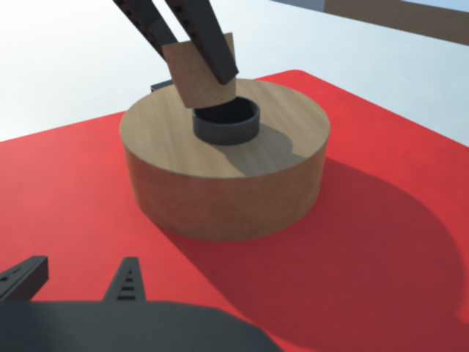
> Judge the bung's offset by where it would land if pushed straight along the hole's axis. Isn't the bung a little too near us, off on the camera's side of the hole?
Yes

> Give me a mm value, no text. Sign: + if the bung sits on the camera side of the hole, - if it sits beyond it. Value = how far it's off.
3.7

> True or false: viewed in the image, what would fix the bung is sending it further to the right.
True

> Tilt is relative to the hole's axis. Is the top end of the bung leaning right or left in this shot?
Left.

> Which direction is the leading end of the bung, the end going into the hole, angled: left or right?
right

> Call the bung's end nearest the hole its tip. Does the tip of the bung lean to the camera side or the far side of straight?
It leans to the camera side, by 14°.

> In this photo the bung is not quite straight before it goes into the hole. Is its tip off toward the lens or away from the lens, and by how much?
Toward the lens, 14°
